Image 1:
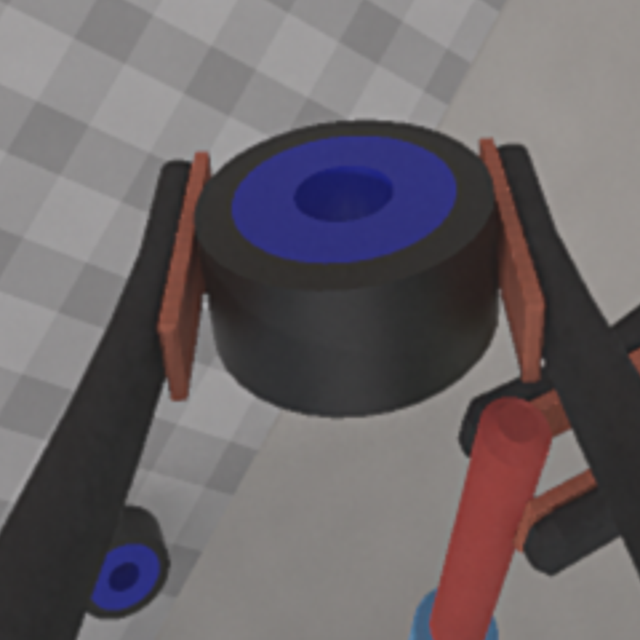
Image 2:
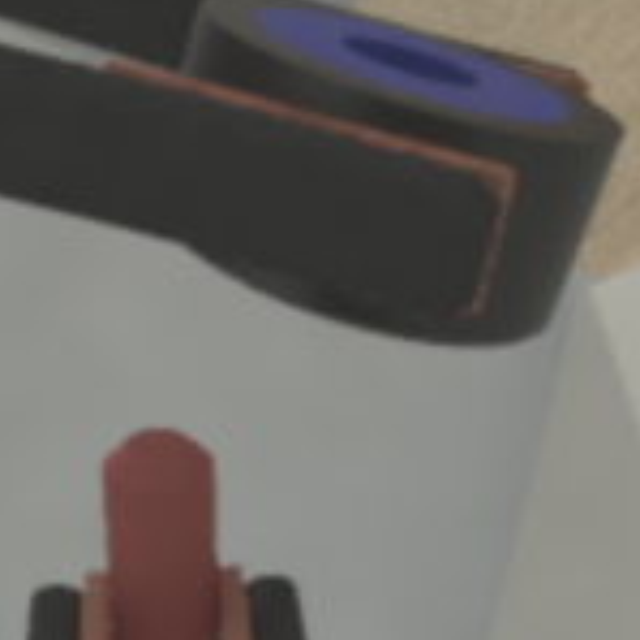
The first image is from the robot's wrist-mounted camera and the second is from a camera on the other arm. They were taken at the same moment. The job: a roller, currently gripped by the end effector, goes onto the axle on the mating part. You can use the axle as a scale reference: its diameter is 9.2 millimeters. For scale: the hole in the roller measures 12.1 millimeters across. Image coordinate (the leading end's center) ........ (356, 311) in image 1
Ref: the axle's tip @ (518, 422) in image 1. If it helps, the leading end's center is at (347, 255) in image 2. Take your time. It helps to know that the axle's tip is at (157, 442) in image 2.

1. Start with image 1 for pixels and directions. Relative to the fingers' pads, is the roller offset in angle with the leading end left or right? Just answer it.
right

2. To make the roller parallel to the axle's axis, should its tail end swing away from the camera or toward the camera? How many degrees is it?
toward, 13°

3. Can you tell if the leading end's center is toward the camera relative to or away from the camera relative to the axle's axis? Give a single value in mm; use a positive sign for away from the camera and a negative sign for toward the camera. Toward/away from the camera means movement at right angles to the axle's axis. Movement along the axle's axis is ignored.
3

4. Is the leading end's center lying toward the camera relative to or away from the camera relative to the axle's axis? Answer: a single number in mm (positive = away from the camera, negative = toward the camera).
3

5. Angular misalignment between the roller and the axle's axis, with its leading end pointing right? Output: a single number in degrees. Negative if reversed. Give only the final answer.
12
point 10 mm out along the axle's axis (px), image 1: (531, 377)
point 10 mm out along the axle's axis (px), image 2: (152, 327)
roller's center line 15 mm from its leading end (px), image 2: (402, 90)
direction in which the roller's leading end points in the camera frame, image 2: [-0.26, 0.90, 0.36]
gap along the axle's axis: 9 mm
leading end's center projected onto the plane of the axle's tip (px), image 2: (345, 354)
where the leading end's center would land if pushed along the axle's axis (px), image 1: (352, 355)
